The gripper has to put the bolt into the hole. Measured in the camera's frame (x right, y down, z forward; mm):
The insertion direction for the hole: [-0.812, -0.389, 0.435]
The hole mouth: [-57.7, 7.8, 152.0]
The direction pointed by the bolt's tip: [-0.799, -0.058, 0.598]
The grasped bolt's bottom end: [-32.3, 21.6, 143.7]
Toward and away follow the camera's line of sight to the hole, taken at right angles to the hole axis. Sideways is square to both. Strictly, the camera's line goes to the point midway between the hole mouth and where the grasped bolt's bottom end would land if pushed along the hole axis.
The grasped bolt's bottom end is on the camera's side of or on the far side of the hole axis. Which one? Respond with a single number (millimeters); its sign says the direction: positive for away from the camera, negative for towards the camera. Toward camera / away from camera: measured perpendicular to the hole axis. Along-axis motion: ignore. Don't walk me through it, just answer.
+5.2
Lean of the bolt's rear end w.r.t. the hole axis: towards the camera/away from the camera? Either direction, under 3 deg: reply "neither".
towards
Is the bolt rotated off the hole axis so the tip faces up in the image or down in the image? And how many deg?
down, 13 deg
